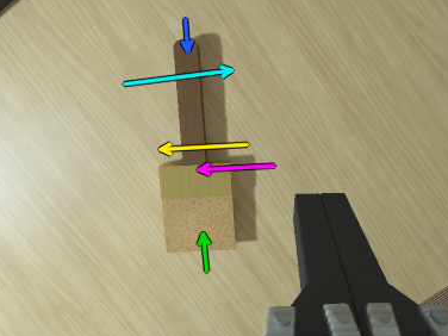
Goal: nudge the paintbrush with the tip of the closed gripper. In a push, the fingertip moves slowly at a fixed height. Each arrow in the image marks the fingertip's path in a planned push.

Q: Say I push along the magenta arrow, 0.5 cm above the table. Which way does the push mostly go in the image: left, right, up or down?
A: left

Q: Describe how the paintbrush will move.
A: It slides along with almost no turn.
